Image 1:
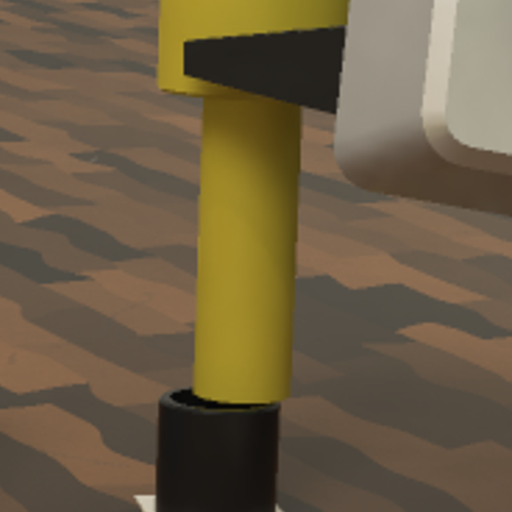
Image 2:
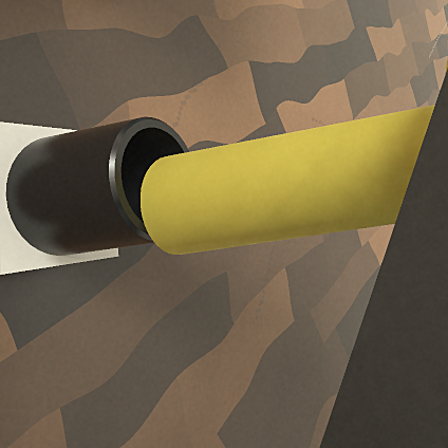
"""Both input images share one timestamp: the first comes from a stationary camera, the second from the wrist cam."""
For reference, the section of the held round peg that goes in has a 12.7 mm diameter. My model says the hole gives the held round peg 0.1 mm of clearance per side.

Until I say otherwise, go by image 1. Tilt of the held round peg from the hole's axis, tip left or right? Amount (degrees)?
0°
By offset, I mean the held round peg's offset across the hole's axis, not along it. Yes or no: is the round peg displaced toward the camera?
No
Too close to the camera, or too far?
Too far.
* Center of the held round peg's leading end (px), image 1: [241, 392]
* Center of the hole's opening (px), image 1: [219, 398]
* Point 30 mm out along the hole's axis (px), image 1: [229, 166]
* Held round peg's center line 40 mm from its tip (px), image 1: [253, 84]
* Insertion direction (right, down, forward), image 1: [-0.04, 0.98, 0.17]
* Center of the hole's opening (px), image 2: [159, 178]
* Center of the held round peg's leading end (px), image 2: [175, 204]
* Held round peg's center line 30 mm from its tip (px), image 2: [397, 167]
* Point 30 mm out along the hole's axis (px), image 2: [385, 138]
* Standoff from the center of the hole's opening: 0.2 mm
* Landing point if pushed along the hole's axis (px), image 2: [174, 205]
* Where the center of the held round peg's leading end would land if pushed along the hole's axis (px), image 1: [241, 394]
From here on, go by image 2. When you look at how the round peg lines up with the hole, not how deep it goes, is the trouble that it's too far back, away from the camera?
Yes
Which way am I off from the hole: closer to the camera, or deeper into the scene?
Deeper into the scene.
